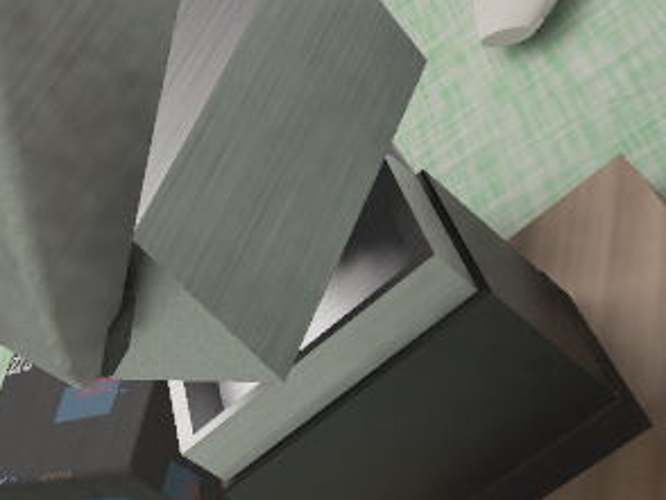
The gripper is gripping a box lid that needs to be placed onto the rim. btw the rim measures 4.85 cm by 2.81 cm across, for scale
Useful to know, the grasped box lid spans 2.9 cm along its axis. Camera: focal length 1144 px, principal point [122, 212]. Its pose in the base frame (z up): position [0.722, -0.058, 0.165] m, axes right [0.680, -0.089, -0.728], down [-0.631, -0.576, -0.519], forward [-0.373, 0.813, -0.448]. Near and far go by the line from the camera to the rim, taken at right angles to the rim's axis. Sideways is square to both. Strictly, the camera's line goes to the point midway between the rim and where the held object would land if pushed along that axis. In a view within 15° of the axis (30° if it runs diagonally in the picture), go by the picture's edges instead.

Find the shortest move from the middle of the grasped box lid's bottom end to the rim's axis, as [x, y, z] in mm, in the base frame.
[-8.1, -0.9, 0.0]

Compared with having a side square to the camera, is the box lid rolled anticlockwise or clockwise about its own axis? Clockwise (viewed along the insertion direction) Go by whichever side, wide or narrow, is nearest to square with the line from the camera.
Anticlockwise

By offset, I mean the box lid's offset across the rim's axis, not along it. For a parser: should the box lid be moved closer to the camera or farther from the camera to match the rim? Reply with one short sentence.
It should be moved farther from the camera.

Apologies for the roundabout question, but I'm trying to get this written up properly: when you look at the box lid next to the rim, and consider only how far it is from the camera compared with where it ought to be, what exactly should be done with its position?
Move it farther from the camera

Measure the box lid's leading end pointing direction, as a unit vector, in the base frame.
[-0.11, -0.06, -0.99]

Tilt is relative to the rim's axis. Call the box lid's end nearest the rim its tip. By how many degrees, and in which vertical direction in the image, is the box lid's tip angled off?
7° down

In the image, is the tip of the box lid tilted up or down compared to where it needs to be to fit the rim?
down

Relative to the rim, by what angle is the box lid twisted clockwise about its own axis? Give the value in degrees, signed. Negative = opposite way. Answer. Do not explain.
-51

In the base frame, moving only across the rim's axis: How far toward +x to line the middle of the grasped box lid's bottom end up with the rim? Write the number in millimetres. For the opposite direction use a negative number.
-8

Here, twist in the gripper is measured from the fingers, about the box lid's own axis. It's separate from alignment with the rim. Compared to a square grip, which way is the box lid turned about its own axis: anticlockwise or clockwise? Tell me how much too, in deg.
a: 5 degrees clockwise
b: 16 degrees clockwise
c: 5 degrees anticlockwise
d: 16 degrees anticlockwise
c
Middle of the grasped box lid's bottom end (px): [269, 222]
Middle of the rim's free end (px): [280, 296]
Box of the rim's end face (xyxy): [159, 143, 434, 454]
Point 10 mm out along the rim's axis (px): [235, 264]
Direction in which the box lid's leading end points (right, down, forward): [0.65, 0.62, 0.44]
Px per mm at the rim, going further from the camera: 3.9
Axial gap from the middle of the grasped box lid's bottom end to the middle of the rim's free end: 11 mm
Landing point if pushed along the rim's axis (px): [319, 260]
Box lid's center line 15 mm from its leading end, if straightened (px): [197, 166]
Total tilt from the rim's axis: 7 degrees
